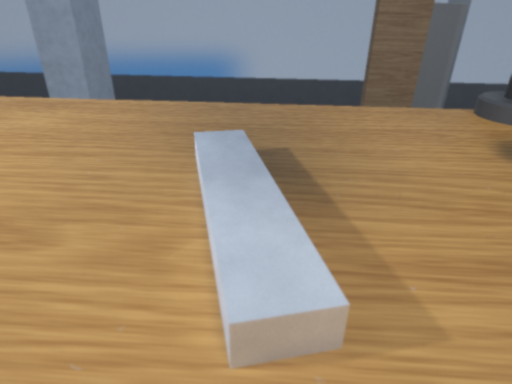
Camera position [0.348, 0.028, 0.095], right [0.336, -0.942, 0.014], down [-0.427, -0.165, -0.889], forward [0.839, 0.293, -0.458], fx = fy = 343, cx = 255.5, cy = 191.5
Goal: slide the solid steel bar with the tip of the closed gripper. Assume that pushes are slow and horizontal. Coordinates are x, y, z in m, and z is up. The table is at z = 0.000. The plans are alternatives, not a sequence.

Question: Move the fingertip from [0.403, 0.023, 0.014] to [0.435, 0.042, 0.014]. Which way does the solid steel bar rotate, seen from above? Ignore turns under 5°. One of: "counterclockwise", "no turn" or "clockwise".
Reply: no turn

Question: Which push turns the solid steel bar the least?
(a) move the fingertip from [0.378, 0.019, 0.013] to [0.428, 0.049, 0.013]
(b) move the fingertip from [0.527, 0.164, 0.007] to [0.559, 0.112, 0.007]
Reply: (a)

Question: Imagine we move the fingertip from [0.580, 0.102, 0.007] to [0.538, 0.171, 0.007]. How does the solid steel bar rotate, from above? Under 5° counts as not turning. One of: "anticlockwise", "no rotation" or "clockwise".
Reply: anticlockwise
